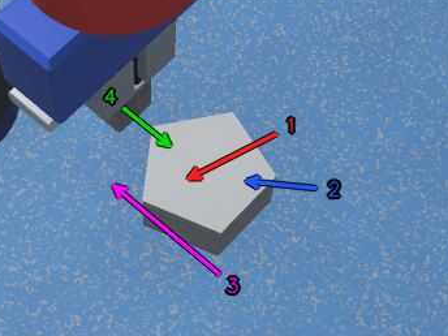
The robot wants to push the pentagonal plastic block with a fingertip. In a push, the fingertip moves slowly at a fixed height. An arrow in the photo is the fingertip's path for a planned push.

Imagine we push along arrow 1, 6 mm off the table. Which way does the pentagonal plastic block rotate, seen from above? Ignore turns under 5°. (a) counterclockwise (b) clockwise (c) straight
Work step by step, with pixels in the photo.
The push goes from [275, 134] to [189, 178].
In the photo, it goes mostly left.
The center of mass is at [203, 181]. Projected to the push's height, it's at [203, 188].
The push's line passes above the center of mass.
Pushing left, above the center of mass, turns it counterclockwise.
Answer: a
